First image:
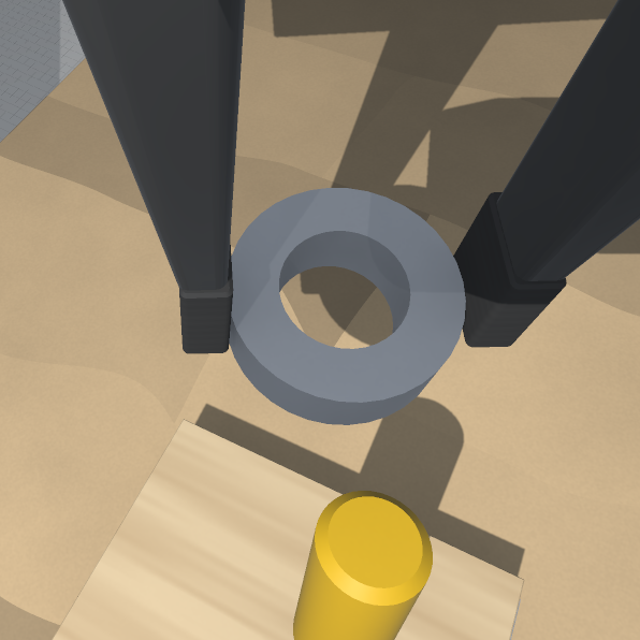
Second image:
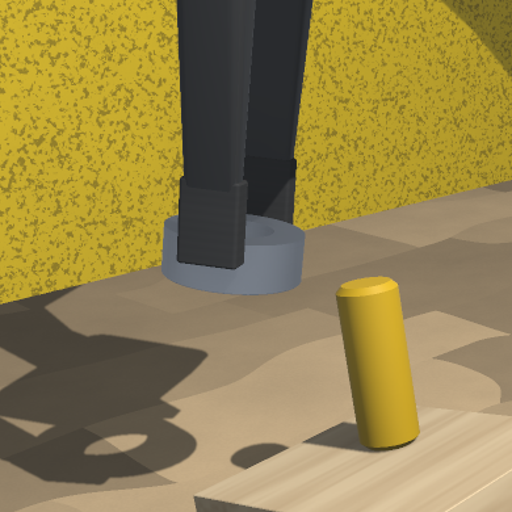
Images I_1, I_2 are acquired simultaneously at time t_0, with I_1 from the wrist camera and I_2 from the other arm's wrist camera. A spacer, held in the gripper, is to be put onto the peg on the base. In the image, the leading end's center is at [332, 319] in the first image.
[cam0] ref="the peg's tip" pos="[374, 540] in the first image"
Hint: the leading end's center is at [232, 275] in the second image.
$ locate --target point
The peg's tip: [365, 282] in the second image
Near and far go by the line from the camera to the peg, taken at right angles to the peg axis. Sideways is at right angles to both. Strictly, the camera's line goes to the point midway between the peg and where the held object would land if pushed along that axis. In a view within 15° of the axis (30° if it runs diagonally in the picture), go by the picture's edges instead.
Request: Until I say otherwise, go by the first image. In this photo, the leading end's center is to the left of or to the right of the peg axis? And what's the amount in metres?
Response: 0.0139 m left
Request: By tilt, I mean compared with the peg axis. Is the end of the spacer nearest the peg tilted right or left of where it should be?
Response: left
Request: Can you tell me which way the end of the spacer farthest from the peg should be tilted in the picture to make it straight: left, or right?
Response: Left
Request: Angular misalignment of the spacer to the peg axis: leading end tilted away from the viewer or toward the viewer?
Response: away
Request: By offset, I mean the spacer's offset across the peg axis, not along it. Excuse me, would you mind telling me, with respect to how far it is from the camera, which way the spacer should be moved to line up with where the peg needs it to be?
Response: Nearer the camera
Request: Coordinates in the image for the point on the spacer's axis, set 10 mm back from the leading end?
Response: [341, 294]
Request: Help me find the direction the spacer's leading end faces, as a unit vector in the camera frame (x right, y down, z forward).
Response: [0.07, 0.47, 0.88]
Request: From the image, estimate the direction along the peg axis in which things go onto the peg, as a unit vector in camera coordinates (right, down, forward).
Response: [0.06, 0.68, 0.73]
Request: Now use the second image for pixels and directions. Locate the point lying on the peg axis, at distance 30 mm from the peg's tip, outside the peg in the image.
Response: [347, 166]
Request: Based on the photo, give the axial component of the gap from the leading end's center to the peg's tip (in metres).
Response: 0.0056
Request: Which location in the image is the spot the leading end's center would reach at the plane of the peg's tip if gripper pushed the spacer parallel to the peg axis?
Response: [235, 296]
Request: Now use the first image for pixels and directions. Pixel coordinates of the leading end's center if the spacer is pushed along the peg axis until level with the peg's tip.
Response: [328, 339]
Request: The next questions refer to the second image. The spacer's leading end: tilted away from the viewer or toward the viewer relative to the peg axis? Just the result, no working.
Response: away
